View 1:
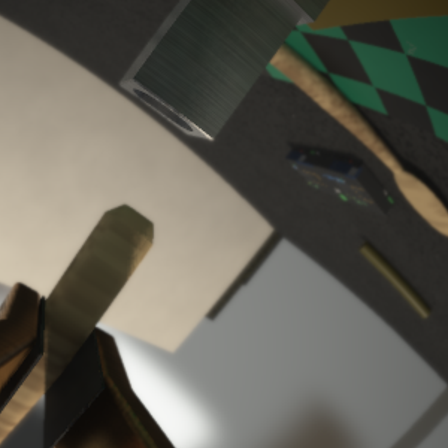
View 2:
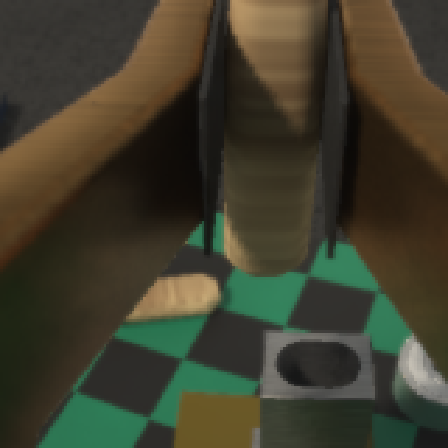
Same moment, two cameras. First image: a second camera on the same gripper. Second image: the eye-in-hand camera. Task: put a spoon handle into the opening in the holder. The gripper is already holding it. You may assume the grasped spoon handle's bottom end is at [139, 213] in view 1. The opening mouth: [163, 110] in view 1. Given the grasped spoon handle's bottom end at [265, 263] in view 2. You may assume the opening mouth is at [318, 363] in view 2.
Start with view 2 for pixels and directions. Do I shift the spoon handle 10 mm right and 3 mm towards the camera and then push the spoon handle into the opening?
No. Swing the spoon handle's tail end 8° away from the camera, pivoting on its leading end. Roll it 4° clockwise, as seen from its tail end. Then make that move, and push it straight in.
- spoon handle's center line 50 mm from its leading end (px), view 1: [21, 384]
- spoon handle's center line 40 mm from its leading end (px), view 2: [275, 70]
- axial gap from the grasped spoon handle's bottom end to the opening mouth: 22 mm
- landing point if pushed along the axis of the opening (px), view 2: [263, 348]
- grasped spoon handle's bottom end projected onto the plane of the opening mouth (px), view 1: [194, 137]

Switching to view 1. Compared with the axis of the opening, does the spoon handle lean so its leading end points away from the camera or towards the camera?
away
